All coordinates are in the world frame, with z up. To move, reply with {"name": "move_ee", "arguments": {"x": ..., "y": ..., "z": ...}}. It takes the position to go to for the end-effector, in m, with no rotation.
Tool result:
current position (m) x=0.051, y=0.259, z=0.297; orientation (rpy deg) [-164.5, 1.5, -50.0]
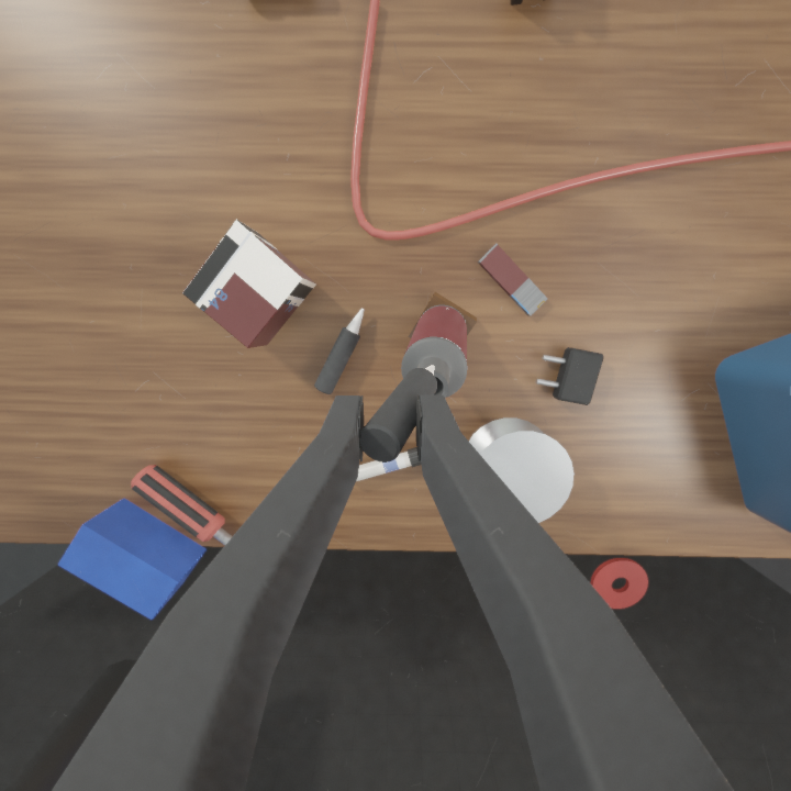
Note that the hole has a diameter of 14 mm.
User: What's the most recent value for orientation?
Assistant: [-164.5, 1.5, -50.0]
